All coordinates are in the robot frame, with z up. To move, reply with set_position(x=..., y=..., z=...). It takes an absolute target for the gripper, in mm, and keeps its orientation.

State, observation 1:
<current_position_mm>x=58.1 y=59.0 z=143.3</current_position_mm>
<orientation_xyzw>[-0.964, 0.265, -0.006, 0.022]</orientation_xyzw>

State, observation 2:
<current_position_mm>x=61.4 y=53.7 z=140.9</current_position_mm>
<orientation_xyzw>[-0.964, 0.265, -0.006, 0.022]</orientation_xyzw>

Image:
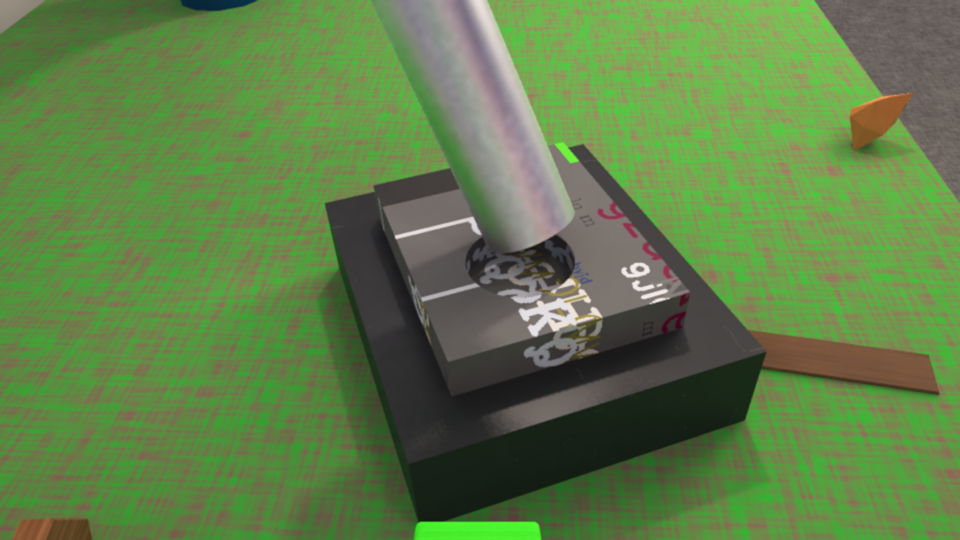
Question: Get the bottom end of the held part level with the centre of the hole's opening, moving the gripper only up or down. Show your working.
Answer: Now at x=61.4 y=53.7 z=140.9
Move by x=0.0 y=0.0 z=-7.9
x: 61.4 + 0.0 = 61.4
y: 53.7 + 0.0 = 53.7
z: 140.9 - 7.9 = 133.0
Answer: set_position(x=61.4, y=53.7, z=133.0)
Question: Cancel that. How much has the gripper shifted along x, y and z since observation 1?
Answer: x=3.3 y=-5.3 z=-2.4
